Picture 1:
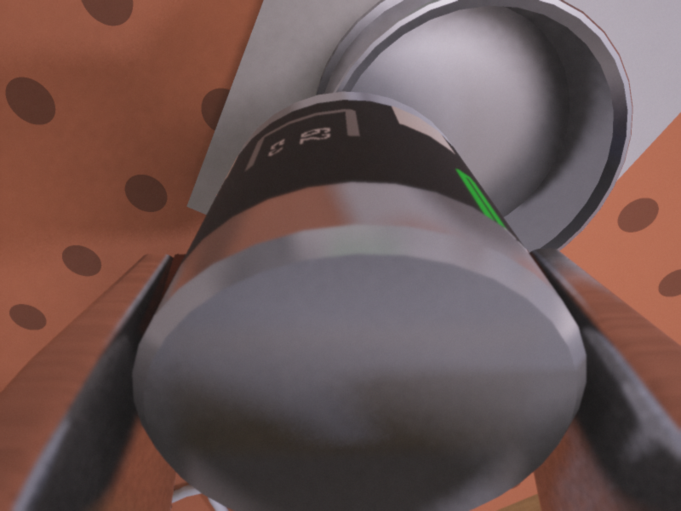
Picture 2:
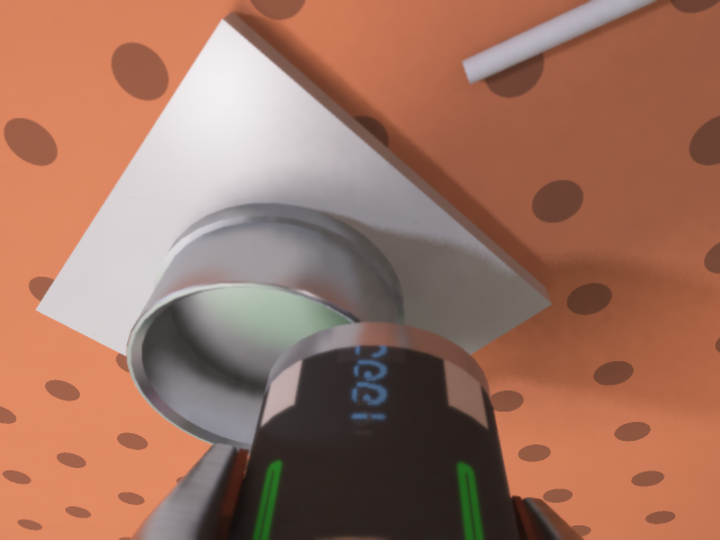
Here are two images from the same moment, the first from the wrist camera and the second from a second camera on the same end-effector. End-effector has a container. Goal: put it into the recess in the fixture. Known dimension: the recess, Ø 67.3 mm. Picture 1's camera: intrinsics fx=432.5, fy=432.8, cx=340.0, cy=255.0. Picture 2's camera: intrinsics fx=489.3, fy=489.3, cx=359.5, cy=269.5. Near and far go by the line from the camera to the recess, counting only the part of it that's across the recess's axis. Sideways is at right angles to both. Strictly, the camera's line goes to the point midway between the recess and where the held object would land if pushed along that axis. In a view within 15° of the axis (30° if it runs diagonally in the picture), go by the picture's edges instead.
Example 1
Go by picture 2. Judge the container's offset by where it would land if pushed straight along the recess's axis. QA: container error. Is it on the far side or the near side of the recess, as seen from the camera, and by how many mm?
Near side, 7 mm
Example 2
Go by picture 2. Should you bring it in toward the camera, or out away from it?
Out away from it
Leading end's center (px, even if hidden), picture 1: (346, 212)
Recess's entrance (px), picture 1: (470, 168)
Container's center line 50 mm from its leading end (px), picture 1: (356, 370)
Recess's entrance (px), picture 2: (263, 385)
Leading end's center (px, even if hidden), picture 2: (377, 395)
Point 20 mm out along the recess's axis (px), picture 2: (247, 452)
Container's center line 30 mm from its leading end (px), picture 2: (374, 509)
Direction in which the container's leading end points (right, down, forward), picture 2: [0.05, -0.62, 0.78]
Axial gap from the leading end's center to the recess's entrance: 3 mm
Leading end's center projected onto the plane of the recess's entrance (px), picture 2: (377, 384)
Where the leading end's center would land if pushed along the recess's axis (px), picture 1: (346, 206)
